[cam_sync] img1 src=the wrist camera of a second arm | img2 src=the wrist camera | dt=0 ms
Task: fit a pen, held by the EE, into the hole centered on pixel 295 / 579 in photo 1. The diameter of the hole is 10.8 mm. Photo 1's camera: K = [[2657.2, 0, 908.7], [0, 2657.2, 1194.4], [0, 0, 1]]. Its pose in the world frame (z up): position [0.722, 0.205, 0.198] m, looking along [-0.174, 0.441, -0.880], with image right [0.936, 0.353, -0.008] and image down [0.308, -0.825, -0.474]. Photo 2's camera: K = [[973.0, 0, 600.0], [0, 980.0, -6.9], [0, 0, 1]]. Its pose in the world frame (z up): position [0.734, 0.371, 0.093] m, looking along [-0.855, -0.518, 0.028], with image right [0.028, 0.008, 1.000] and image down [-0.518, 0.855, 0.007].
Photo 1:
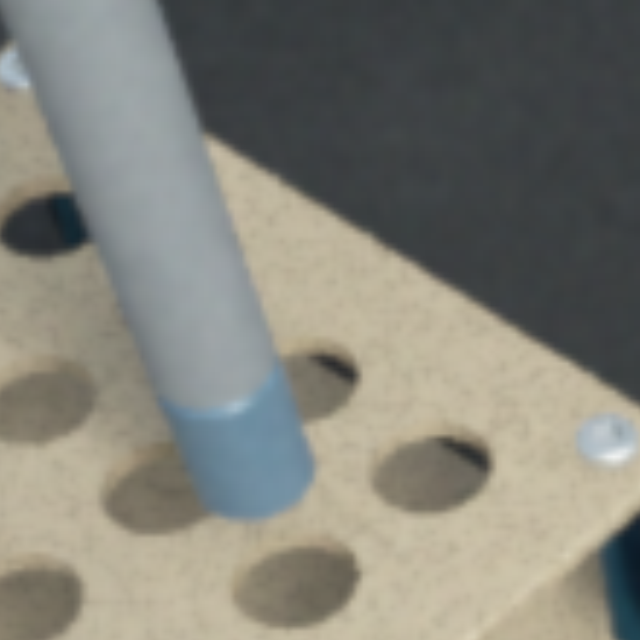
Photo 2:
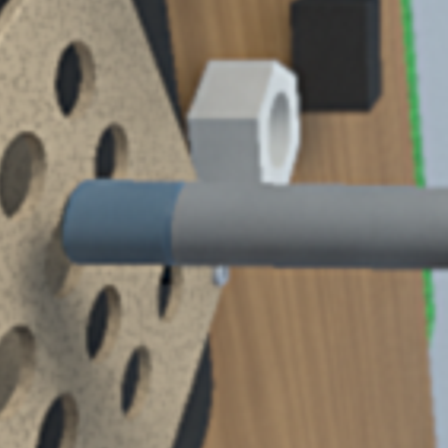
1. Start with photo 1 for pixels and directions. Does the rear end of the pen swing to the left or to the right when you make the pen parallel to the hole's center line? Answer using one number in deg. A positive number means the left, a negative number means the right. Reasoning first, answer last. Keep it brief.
Leading end at (258, 484)
30 mm back along its center line: (147, 188)
If it were straight, that would be at (167, 194)
The difference has a component of 17.3 px to the left
At about 13.81 px/mm, that's 17.3 / 13.81 = 1.3 mm
Its rear end leans asin(1.3 / 30) = 2° that way, so its leading end points to the right
=> -2
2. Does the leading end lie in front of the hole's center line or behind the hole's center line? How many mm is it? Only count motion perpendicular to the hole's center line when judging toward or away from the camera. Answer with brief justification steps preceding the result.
Photo 1: leading end at (258, 484), hole at (295, 579)
Photo 2: leading end at (74, 221), hole at (22, 175)
Let g be the gap along the axis, d the offset away from photo 1's camera, and s the offset to the right in photo 1
s ≈ -0.6 mm
In photo 1 it looks 8.2 mm out along the axis: 0.68 g + 0.73 d = 8.2
In photo 2 it looks 5.5 mm across the axis (down is positive): 0.94 d + 0.33 s = 5.5
Solving: g = 5.6 mm, d = 6.1 mm
=> Behind, 6.1 mm
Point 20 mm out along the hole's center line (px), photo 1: (240, 405)
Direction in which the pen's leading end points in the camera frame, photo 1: [0.06, 0.49, 0.87]
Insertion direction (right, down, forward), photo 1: [0.01, 0.47, 0.88]
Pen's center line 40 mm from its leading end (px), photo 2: (403, 227)
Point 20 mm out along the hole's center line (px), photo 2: (189, 176)
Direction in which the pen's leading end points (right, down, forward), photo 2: [-1.00, -0.04, -0.08]
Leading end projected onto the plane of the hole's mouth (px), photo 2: (29, 221)
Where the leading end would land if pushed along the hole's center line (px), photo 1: (272, 530)
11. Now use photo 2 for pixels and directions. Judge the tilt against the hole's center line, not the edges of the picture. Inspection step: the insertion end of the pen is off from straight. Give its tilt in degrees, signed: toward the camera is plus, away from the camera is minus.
3°
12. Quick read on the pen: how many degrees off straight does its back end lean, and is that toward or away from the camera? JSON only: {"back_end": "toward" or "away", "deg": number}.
{"back_end": "away", "deg": 3}
